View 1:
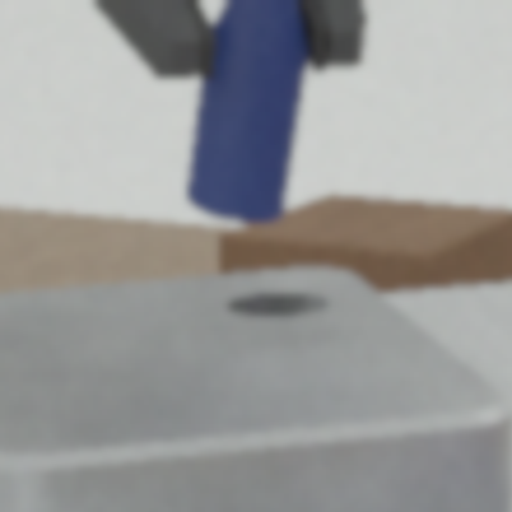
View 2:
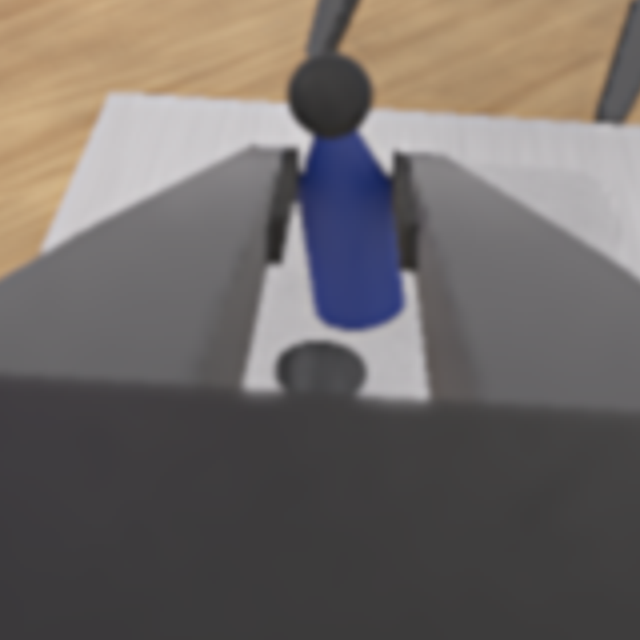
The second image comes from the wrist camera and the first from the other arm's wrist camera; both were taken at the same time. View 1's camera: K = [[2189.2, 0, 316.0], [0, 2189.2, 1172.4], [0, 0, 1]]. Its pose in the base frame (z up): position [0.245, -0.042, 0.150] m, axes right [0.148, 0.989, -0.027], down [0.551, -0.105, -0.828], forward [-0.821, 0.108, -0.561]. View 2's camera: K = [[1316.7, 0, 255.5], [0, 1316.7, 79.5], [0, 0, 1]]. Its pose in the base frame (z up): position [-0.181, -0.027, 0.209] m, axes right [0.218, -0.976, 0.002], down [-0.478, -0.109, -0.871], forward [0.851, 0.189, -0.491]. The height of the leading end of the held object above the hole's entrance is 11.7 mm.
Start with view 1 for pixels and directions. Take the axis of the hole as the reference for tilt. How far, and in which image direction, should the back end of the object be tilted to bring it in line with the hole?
11° to the left
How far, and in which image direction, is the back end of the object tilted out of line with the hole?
11° to the right
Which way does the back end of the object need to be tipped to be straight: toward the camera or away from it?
The back end needs to be tipped away from the camera.
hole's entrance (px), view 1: (278, 304)
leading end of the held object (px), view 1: (234, 208)
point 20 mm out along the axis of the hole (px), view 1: (272, 131)
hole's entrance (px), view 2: (320, 370)
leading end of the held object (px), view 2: (360, 308)
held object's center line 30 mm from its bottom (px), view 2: (330, 101)
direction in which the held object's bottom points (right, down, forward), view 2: [0.15, 0.92, 0.35]
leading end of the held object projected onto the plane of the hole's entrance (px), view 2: (356, 375)
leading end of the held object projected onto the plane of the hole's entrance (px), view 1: (238, 307)
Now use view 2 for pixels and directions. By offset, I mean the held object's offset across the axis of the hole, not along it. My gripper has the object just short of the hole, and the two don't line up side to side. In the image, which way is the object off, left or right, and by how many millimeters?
Right, 5.0 mm
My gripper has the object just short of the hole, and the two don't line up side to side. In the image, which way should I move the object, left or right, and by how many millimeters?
Left, 5.0 mm
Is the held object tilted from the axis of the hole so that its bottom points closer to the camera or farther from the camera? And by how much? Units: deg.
closer, 8°
